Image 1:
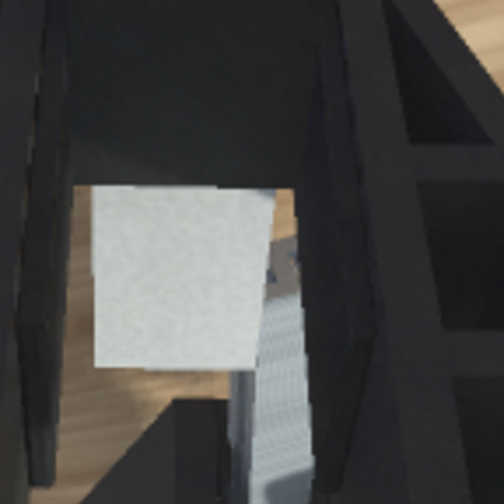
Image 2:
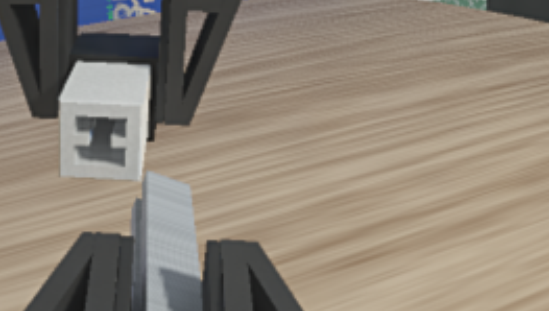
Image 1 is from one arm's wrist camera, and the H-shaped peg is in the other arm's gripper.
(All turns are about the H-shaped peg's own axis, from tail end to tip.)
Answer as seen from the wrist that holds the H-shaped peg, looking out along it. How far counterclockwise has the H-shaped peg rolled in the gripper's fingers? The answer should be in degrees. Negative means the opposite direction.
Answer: -17
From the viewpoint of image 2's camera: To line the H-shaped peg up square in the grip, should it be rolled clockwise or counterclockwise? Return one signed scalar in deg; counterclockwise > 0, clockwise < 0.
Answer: 17
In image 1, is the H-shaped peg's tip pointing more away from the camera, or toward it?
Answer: toward
